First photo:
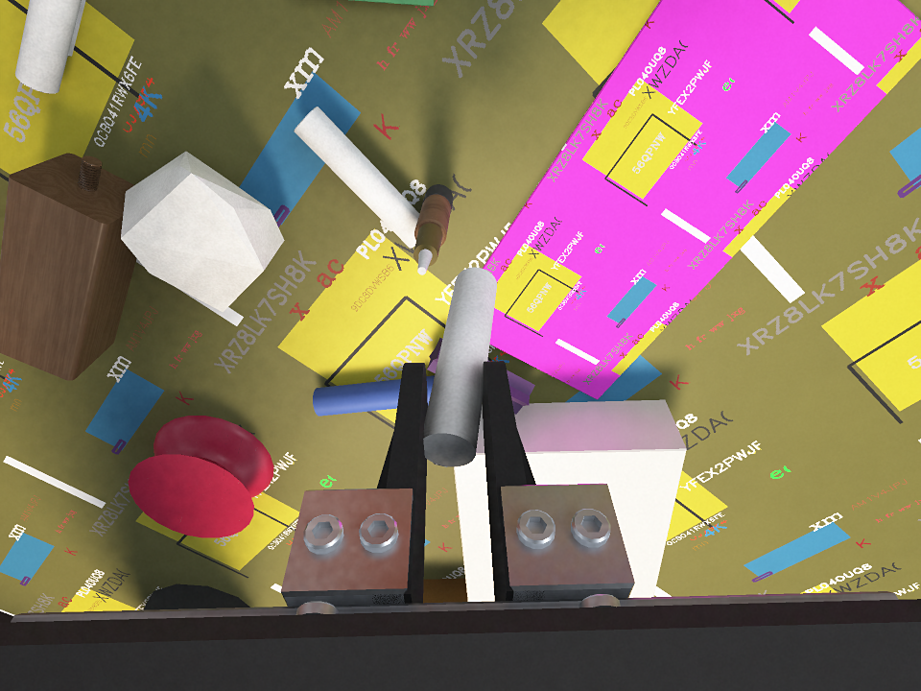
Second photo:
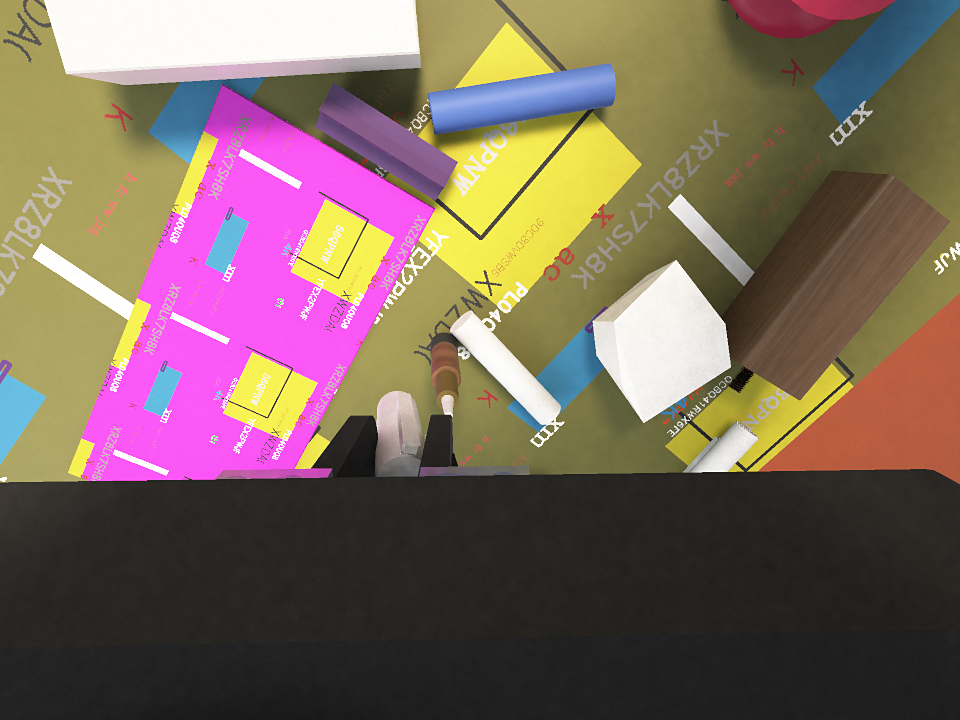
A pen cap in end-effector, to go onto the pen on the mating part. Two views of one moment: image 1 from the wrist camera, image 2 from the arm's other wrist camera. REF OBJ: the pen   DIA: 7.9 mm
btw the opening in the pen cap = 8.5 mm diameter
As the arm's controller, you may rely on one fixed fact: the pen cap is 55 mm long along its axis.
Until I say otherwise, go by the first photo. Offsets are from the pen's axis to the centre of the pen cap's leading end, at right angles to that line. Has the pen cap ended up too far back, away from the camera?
Yes

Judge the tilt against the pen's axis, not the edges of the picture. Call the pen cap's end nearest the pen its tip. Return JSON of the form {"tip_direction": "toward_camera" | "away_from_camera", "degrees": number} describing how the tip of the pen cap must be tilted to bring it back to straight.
{"tip_direction": "away_from_camera", "degrees": 11}

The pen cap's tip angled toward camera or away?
toward

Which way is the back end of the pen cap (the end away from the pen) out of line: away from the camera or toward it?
Away from the camera

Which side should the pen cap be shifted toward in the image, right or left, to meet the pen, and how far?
Left, 15 mm

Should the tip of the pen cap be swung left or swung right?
It should be swung left.
